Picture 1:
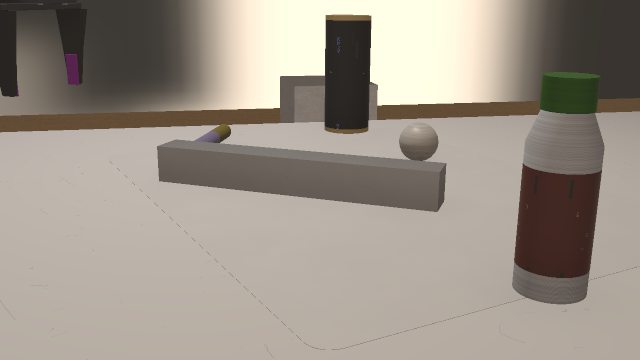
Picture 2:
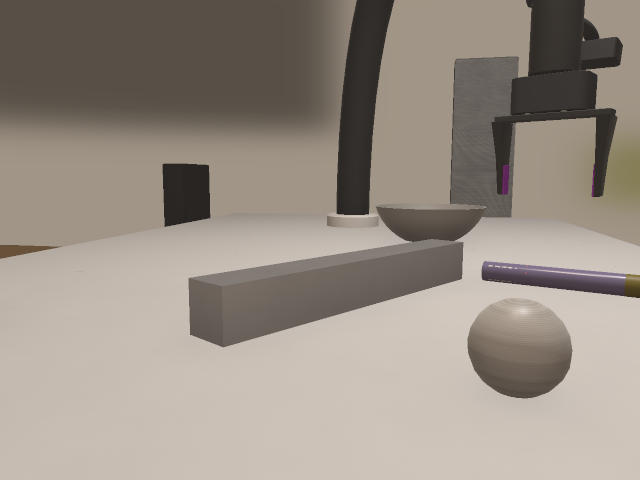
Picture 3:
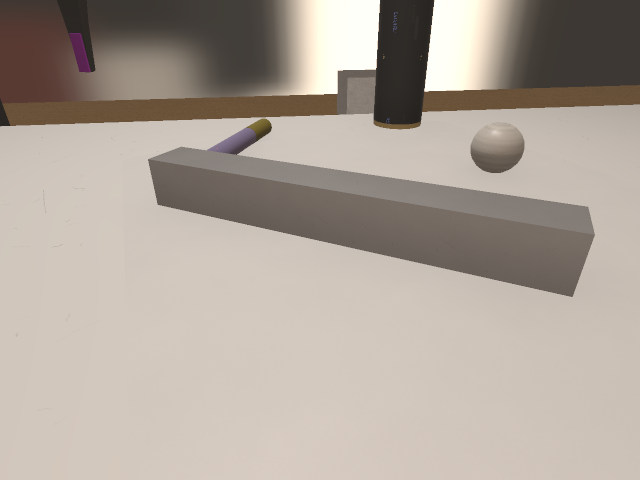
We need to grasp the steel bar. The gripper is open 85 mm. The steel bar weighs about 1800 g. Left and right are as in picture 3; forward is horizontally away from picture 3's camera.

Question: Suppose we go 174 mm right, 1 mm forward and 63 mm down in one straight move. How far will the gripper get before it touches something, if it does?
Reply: About 147 mm
